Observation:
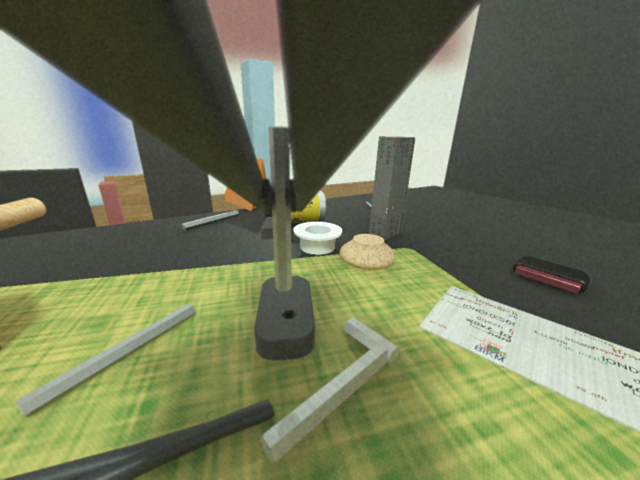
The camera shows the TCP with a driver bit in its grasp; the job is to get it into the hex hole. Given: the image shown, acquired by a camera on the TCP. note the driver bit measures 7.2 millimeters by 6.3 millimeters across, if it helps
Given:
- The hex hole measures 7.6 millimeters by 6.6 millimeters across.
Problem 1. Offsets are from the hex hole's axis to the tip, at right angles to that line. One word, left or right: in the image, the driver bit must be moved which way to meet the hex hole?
right
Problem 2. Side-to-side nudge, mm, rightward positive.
2.2 mm
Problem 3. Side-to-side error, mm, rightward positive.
-2.2 mm
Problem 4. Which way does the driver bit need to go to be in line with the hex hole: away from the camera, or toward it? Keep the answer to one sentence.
It needs to go away from the camera.
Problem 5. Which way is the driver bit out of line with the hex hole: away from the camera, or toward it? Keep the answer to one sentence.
It is out of line toward the camera.
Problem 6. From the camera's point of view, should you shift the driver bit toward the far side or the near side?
The far side
